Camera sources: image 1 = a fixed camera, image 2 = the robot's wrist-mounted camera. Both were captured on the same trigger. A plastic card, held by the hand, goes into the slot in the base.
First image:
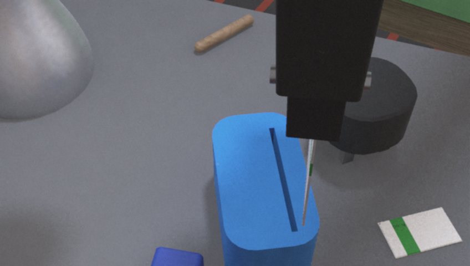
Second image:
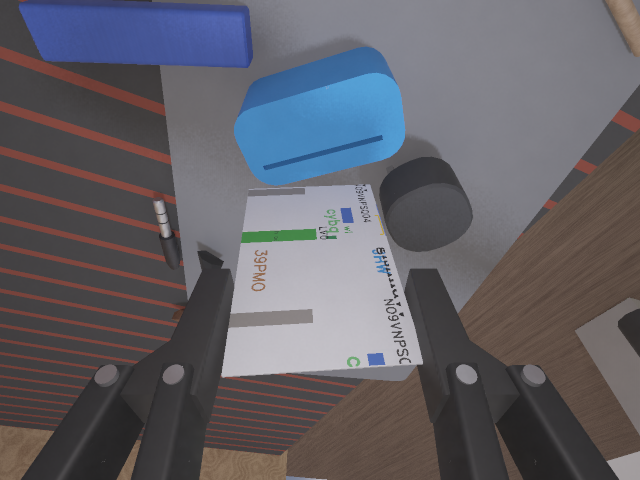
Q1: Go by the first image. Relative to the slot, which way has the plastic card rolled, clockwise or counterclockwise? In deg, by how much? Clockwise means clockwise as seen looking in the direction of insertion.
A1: Clockwise, 16°

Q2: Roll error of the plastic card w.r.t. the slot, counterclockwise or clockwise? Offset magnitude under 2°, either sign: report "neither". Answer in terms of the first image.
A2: Clockwise

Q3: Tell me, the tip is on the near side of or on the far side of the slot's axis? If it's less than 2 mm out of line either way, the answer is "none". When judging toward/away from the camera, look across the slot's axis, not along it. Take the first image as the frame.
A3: Near side

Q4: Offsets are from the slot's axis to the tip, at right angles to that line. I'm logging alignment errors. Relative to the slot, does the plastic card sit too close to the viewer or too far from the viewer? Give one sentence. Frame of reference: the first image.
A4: It sits too close to the viewer.

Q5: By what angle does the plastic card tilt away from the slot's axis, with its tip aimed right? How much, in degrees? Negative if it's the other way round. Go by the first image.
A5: 1

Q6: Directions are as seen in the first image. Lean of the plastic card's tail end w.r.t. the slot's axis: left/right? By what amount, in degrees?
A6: Left, 1°

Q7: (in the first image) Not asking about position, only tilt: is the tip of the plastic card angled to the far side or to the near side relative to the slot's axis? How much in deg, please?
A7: Near side, 3°

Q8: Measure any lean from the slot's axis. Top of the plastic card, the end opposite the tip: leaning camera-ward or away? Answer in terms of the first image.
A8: Away

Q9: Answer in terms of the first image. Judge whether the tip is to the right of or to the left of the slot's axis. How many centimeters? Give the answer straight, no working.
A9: Right, 1.02 cm

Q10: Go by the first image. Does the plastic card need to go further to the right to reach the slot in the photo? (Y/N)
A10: N
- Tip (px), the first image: [307, 171]
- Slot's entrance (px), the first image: [282, 175]
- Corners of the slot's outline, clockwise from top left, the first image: [268, 128], [274, 127], [297, 231], [291, 231]
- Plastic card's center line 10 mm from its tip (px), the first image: [309, 155]
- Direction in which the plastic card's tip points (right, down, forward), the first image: [0.01, 0.70, 0.72]
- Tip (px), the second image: [309, 187]
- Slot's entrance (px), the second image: [321, 153]
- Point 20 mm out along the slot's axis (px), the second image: [321, 177]
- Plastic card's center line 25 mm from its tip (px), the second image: [312, 222]
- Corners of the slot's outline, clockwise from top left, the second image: [262, 166], [382, 134], [382, 139], [264, 170]
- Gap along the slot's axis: 1.20 cm
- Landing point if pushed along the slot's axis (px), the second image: [310, 172]
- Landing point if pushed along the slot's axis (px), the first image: [304, 188]

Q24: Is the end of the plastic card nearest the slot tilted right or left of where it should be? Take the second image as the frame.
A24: left

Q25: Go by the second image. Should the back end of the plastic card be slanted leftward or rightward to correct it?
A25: It should be slanted leftward.
